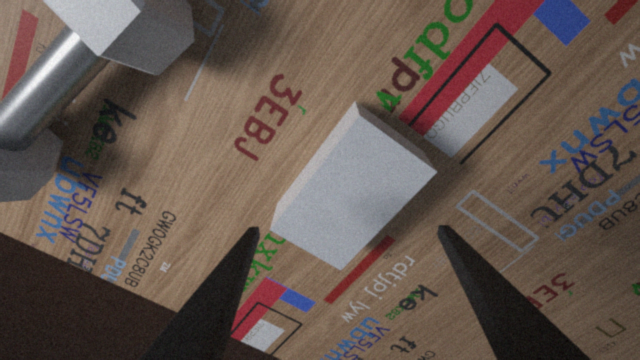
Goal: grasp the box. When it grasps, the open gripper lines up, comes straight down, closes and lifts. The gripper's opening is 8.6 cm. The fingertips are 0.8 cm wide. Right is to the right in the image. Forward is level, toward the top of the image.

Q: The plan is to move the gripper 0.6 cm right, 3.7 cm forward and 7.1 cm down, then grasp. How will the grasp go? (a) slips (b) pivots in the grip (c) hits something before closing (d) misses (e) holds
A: a
